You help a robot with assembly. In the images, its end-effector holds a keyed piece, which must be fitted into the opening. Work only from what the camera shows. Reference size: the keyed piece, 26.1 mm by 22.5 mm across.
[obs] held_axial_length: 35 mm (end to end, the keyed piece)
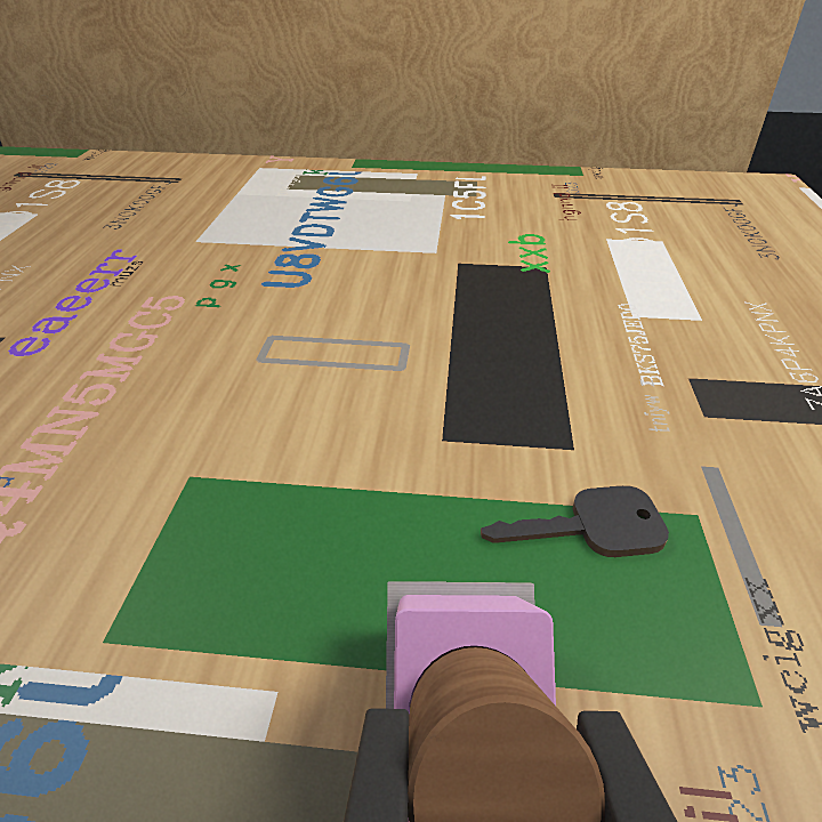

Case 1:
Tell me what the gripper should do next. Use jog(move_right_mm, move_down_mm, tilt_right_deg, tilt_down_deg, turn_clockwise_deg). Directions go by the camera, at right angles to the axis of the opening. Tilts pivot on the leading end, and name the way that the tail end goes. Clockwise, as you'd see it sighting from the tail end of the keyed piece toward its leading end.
jog(0.0, 0.2, 0, 0, 0)
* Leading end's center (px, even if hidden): (476,717)
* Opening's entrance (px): (475,716)
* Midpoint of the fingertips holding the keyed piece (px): (491,753)
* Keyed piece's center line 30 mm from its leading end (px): (500,785)
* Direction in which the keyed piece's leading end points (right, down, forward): [0.00, 0.21, 0.98]
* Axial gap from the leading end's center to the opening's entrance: 1.3 mm
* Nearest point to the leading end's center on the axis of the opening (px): (476,718)
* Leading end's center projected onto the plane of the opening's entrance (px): (475,715)
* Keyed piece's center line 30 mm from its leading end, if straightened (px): (500,785)
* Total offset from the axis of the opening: 0.2 mm
